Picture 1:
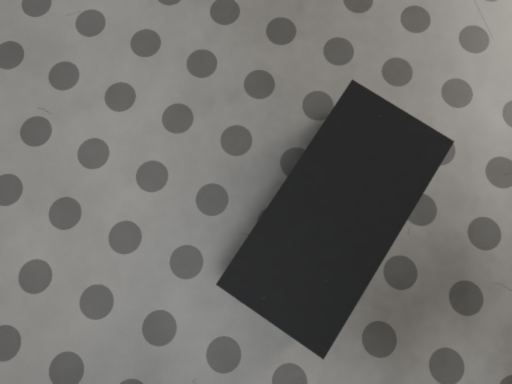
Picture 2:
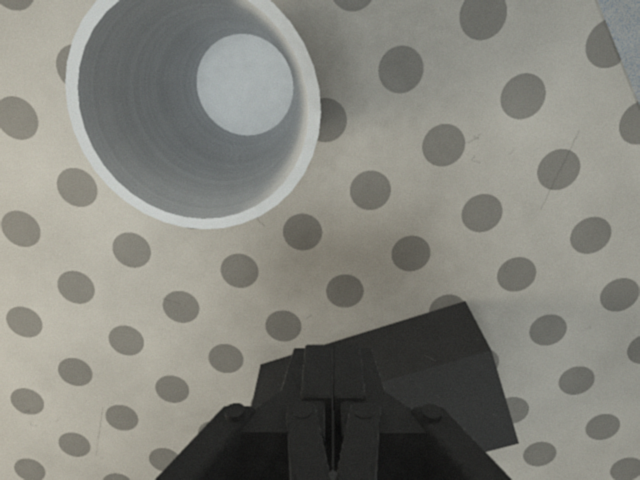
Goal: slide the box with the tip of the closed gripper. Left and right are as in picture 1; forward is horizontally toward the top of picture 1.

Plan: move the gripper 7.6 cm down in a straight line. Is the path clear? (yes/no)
yes
